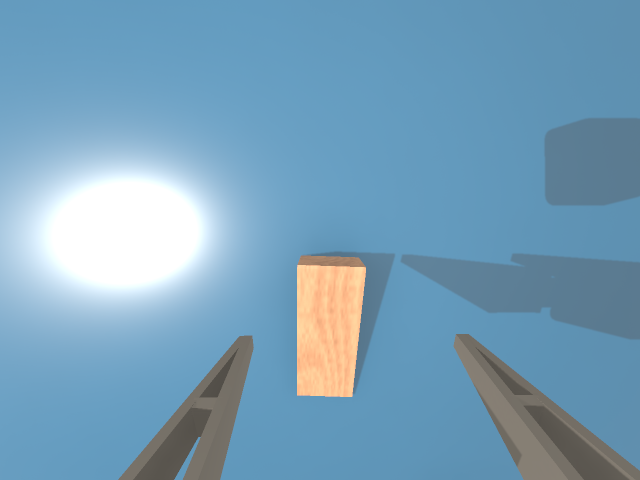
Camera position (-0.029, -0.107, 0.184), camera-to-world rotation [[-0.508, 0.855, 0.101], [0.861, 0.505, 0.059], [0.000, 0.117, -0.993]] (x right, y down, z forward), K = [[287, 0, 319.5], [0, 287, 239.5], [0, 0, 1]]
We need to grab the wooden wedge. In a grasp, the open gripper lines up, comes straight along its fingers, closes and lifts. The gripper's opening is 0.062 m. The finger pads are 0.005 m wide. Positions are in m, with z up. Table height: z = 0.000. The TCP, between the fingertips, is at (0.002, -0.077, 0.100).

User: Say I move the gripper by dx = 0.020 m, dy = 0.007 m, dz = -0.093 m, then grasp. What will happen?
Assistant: It's held firmly, and lifts cleanly.

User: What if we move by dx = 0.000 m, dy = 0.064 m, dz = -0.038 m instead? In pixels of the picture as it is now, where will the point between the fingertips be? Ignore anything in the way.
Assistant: (464, 370)

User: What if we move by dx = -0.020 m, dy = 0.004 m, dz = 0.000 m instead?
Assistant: (400, 292)

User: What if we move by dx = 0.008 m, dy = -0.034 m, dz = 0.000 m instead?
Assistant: (245, 309)

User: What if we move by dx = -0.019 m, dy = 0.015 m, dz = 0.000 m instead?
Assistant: (427, 313)
